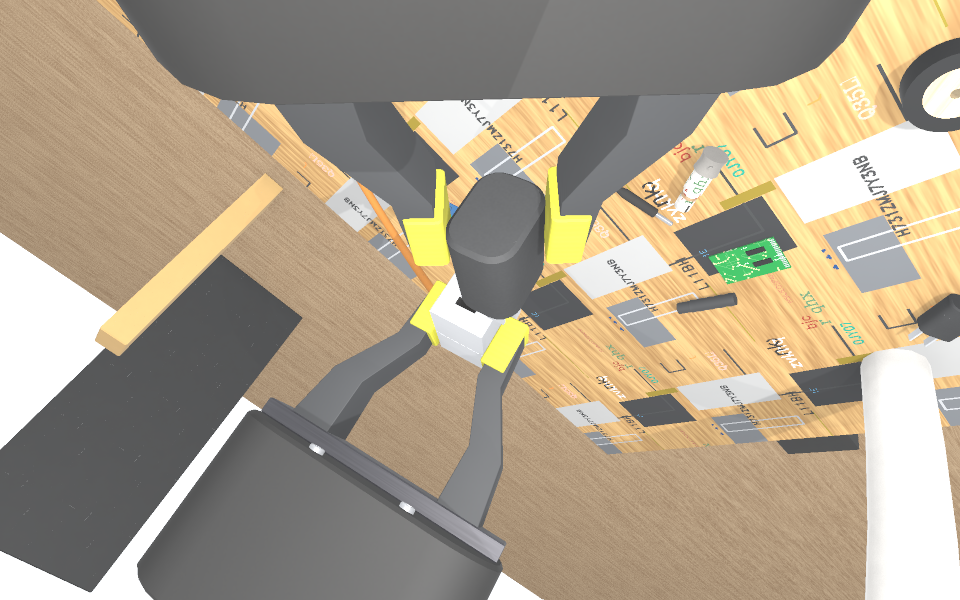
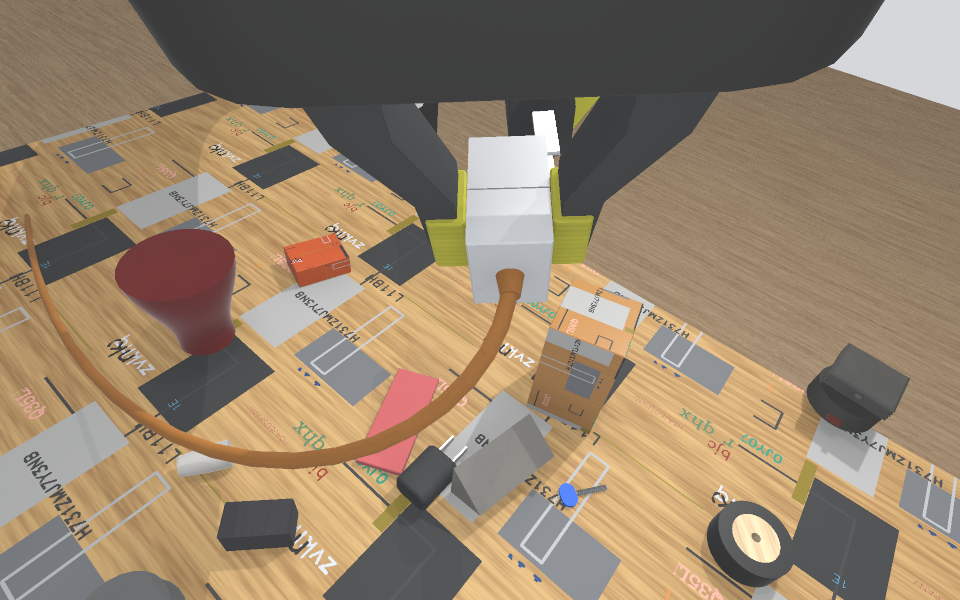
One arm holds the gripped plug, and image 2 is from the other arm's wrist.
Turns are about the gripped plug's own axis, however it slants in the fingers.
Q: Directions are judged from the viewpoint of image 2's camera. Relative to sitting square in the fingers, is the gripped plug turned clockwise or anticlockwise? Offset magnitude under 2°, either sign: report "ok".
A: anticlockwise
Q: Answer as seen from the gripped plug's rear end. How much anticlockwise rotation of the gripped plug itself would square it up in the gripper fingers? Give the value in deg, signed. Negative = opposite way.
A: 30
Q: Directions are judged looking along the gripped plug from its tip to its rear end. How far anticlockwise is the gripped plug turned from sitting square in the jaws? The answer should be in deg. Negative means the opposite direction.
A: 30
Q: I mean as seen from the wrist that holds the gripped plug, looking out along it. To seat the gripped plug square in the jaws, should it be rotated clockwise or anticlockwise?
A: anticlockwise
